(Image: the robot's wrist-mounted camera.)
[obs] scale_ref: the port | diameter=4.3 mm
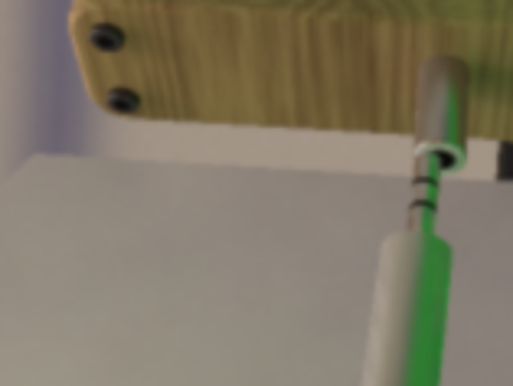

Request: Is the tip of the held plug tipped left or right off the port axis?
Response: right
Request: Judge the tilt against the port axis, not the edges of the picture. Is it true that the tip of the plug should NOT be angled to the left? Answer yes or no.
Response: no
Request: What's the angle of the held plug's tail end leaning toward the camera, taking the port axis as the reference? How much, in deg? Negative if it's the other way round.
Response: -1
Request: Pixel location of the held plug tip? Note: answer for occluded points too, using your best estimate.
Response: (428, 158)
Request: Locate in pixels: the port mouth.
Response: (439, 159)
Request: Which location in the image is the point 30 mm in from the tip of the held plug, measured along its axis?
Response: (402, 371)
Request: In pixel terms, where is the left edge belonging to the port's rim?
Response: (423, 158)
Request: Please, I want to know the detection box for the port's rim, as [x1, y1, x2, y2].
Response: [423, 148, 456, 170]
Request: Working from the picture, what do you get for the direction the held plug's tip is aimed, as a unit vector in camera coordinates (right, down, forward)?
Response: [0.11, -0.79, 0.60]
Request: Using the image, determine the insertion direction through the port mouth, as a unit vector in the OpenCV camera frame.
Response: [0.06, -0.79, 0.61]
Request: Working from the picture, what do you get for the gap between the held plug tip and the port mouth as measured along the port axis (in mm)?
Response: 0.2 mm
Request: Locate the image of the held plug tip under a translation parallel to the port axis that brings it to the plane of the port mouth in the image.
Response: (428, 157)
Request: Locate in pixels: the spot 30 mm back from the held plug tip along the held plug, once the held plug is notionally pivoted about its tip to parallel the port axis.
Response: (416, 370)
